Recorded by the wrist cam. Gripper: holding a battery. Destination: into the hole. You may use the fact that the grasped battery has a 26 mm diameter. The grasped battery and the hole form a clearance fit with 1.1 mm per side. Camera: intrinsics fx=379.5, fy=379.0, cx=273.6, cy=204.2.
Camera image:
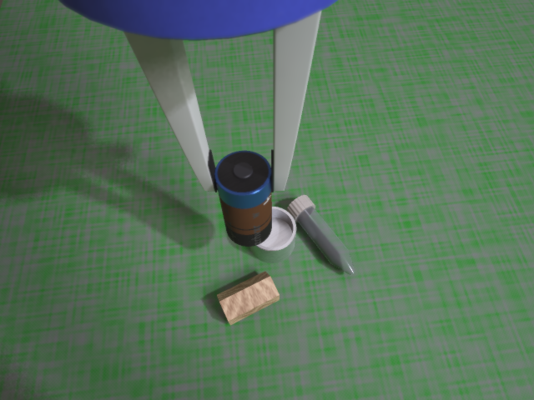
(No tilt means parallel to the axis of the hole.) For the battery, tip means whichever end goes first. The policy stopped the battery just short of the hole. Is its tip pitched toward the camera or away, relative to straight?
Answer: Its tip is pitched toward the camera.
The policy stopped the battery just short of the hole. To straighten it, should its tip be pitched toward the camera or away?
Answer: Its tip should be pitched away from the camera.
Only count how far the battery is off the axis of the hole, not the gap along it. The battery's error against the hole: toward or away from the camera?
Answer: Toward
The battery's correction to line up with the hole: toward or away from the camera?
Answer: Away
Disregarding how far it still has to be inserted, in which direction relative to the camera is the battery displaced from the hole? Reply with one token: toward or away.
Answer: toward
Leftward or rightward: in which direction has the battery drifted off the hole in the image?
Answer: Leftward
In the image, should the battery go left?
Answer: No
